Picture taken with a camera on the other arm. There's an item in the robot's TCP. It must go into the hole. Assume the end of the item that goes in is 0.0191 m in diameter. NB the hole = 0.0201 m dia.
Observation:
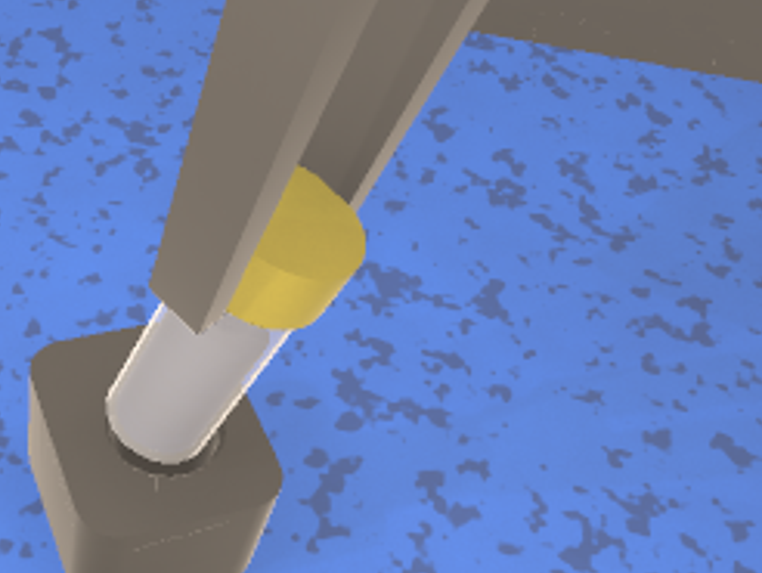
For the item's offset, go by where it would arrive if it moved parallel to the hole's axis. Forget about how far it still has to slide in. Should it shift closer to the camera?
No
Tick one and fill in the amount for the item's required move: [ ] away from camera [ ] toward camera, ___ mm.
Away from camera, 3 mm
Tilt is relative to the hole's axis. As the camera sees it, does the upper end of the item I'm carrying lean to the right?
Yes
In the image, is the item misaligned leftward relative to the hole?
Yes
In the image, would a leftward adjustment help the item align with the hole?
No
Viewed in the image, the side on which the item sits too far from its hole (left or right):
Left
